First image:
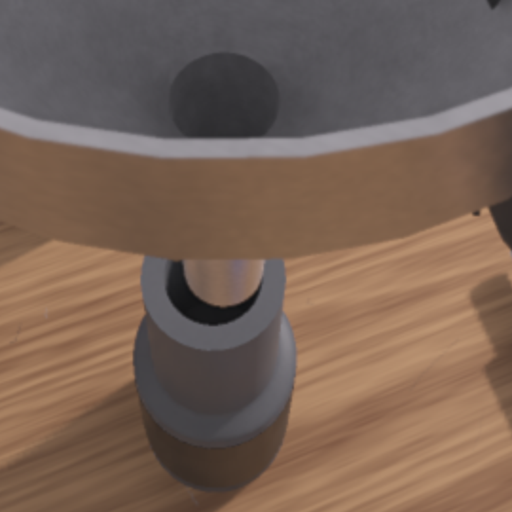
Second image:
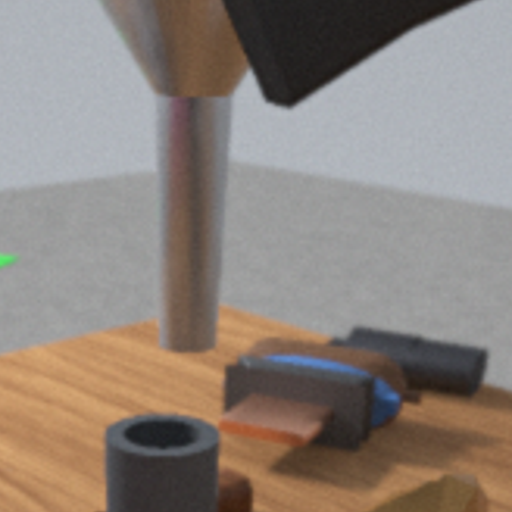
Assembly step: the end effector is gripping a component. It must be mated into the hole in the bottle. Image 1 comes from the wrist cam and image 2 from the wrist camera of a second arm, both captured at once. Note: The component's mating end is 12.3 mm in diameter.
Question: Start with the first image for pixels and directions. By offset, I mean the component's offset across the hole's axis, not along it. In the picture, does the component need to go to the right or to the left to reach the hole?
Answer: It needs to go to the left.
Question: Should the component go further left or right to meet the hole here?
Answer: left
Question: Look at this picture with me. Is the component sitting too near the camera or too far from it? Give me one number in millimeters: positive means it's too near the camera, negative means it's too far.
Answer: +5.0 mm
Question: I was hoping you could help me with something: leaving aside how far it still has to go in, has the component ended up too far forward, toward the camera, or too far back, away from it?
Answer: forward
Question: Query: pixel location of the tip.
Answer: (223, 266)
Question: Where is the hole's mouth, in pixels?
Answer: (213, 275)
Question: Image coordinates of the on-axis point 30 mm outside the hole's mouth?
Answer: (211, 173)
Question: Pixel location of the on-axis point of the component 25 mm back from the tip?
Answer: (223, 171)
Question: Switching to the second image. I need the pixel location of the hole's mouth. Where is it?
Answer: (162, 433)
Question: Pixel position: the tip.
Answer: (187, 344)
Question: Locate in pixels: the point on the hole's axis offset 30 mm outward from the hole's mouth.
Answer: (164, 261)
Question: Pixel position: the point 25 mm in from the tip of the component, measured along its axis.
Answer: (191, 192)
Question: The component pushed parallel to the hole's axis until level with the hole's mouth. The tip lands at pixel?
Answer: (185, 427)
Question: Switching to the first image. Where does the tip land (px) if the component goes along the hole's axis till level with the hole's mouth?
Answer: (223, 311)
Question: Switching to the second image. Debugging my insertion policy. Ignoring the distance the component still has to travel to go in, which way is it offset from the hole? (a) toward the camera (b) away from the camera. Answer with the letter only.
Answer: b
